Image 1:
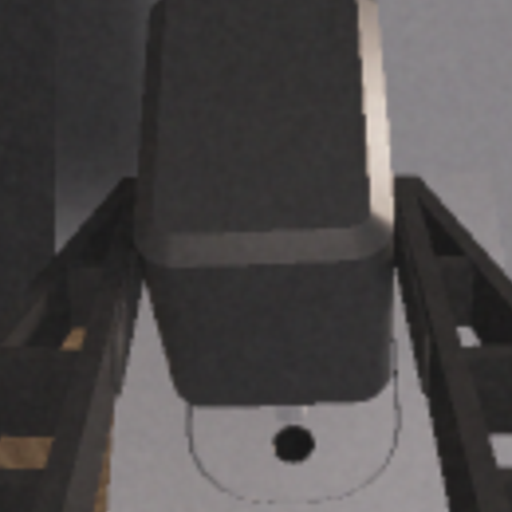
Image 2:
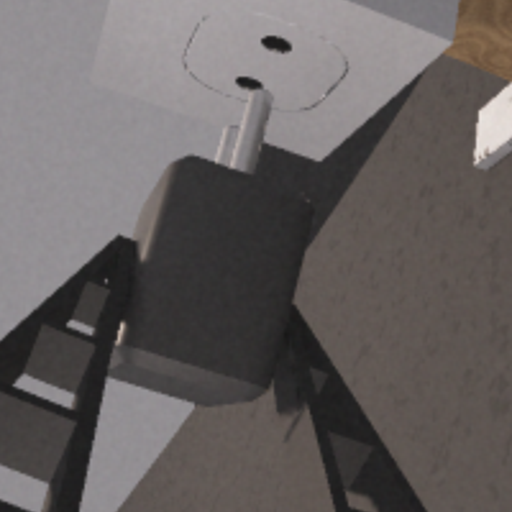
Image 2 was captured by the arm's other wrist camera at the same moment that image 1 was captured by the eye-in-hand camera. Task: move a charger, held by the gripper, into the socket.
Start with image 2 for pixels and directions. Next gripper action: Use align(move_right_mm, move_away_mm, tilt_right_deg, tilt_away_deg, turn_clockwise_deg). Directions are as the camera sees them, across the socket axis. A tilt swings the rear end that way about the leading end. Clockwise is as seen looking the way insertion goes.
align(0.1, 0.0, 0, 0, 0)
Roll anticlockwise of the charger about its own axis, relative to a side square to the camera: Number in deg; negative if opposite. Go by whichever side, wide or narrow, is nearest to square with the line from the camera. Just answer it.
-9
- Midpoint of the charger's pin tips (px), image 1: [289, 348]
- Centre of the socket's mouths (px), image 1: [292, 383]
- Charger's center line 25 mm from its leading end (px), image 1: [278, 246]
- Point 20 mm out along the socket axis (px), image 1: [284, 312]
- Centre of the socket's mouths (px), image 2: [262, 65]
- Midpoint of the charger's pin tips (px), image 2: [248, 112]
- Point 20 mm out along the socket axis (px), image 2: [236, 159]
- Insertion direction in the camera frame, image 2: [0.28, -0.90, 0.34]
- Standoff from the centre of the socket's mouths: 10.4 mm
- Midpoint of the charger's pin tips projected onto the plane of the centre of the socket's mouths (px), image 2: [261, 65]
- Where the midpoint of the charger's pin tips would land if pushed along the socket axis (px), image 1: [293, 383]
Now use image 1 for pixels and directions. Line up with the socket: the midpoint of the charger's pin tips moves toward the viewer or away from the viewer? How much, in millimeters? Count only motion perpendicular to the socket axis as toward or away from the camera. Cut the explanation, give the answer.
0.0 mm
